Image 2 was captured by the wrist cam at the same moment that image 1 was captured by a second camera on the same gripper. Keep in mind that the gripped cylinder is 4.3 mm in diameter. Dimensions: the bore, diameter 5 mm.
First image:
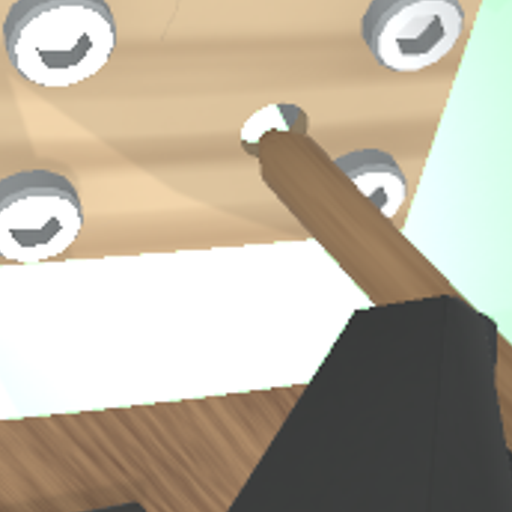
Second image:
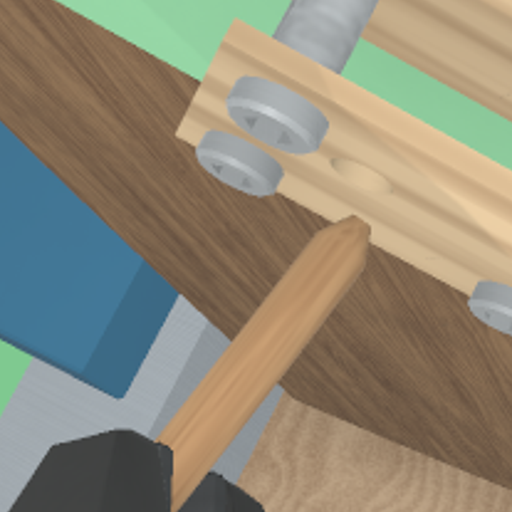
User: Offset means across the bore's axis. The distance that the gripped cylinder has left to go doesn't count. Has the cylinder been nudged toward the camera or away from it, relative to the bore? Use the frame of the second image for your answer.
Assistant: Away from it
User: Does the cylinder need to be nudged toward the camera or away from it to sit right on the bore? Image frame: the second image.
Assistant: Toward it
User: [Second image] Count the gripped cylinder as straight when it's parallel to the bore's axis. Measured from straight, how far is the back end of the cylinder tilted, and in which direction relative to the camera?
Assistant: 4.8°, away from the camera
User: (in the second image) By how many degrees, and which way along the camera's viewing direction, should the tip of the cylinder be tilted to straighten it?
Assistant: 4.8° away from the camera
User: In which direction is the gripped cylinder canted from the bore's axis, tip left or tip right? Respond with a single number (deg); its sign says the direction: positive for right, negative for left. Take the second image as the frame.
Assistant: +10.3
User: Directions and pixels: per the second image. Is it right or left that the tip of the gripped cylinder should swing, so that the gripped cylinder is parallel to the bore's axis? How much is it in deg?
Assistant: 10.3 degrees left
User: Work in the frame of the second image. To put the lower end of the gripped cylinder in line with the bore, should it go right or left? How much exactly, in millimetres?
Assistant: 1.4 mm left
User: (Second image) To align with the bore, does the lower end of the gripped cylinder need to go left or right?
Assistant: left
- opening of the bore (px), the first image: (274, 131)
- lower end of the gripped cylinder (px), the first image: (269, 139)
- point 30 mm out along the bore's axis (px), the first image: (457, 468)
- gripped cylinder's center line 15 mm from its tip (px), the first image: (393, 274)
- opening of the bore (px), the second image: (361, 176)
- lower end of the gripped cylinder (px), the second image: (361, 221)
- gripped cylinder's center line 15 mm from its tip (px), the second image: (233, 388)
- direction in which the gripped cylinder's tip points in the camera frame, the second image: [0.60, -0.76, 0.24]
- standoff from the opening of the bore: 2.5 mm
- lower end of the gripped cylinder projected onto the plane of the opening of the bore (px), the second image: (376, 191)
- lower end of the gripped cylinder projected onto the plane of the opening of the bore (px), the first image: (256, 115)
